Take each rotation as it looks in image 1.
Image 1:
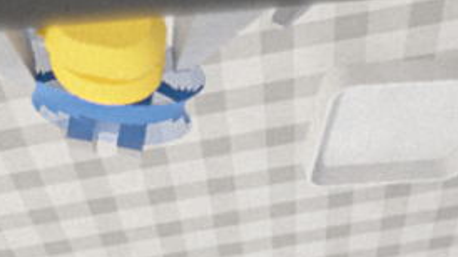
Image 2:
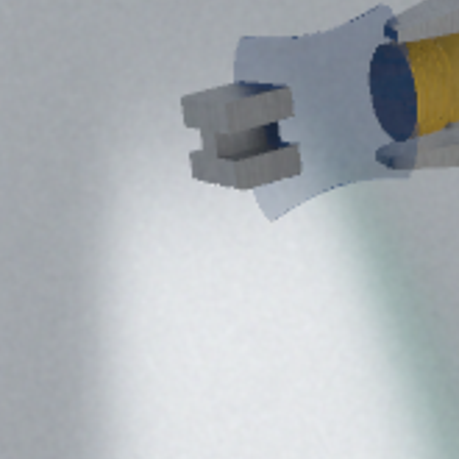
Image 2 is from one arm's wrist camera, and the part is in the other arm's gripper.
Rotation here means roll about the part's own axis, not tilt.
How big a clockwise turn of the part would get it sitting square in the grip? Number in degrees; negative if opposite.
-16

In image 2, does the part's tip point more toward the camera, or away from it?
toward

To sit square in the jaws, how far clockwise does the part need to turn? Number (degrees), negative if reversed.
-16
